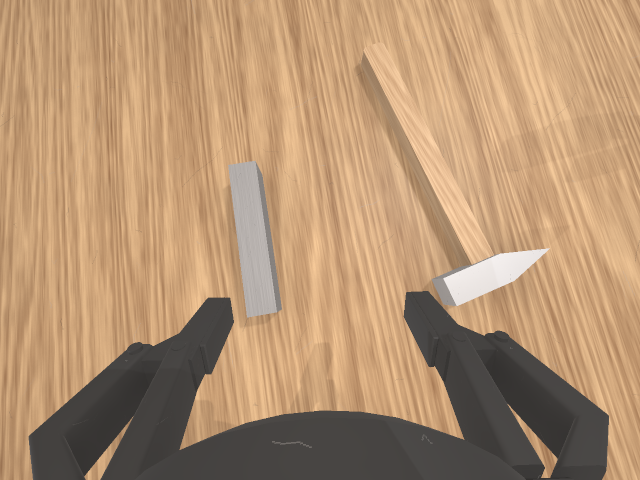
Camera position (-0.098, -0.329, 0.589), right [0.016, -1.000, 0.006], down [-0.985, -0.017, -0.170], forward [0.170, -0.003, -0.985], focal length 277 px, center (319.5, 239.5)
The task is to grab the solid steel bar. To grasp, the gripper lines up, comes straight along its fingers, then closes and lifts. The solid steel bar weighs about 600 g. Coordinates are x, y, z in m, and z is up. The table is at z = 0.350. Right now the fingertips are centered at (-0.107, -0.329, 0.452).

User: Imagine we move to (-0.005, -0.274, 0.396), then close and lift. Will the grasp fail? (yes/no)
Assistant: yes

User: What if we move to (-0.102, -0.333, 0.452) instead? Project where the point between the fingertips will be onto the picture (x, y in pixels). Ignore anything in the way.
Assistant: (326, 296)

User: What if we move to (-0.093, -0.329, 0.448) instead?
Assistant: (319, 278)

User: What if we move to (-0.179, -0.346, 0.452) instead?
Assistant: (354, 477)

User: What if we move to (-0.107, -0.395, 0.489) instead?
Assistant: (506, 317)

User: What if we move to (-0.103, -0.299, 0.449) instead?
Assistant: (257, 297)

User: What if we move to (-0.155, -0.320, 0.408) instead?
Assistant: (301, 383)

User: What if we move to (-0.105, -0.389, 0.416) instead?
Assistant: (416, 302)

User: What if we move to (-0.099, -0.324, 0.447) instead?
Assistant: (309, 289)
